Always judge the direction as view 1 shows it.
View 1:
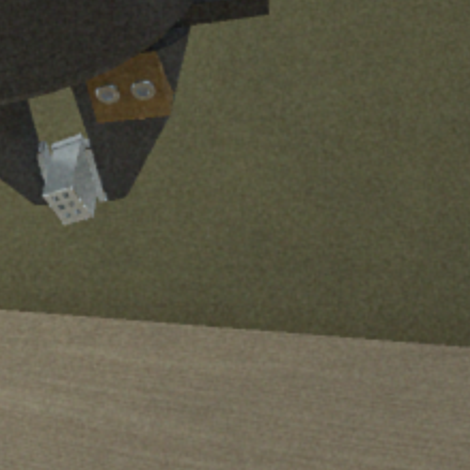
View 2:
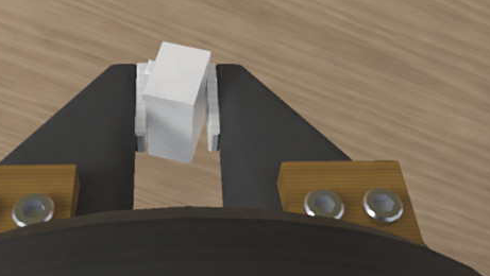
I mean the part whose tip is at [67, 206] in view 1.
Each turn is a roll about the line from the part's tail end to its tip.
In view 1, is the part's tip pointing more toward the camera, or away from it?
Toward
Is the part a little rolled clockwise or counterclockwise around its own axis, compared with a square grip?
Counterclockwise
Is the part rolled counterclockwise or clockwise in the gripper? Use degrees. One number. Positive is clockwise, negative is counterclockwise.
-16
